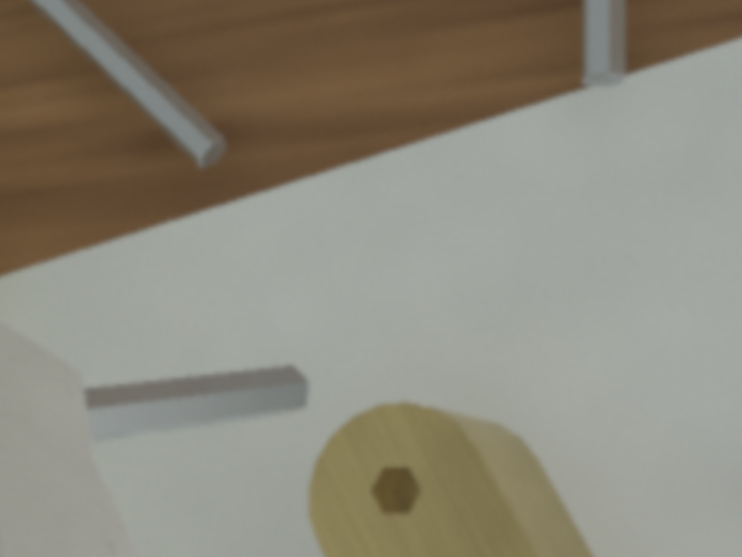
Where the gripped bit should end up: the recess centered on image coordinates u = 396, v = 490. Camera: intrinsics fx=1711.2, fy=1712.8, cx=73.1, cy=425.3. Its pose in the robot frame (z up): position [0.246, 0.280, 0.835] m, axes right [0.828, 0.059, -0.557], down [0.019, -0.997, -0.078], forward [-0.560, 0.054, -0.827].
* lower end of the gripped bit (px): (293, 389)
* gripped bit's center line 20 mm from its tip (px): (137, 409)
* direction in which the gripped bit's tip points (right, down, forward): [0.74, -0.10, 0.66]
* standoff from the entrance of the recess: 22 mm
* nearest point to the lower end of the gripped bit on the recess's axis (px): (299, 479)
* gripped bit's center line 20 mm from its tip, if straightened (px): (184, 366)
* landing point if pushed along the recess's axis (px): (390, 409)
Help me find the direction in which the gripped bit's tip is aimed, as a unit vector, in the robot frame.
[0.25, 0.18, -0.95]
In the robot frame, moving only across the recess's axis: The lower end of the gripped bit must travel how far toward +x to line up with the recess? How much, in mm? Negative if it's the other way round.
1
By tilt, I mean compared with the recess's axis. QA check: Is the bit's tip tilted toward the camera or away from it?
The tip is tilted 13° toward the camera.
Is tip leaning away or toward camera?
toward
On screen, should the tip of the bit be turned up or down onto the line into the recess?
down
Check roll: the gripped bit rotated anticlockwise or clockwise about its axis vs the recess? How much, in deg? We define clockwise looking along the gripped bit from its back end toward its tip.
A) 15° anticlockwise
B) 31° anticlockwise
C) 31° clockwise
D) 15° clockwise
A
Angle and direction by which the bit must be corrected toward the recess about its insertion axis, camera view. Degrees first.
15° clockwise
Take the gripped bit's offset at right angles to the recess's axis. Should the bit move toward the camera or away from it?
toward
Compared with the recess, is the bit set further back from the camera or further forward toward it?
Further back
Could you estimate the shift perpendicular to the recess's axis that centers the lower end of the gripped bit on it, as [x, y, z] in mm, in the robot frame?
[1.1, -8.3, 0.0]
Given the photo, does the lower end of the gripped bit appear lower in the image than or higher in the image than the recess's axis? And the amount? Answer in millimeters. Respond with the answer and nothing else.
higher, 8 mm
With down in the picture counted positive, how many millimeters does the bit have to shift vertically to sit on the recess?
8 mm
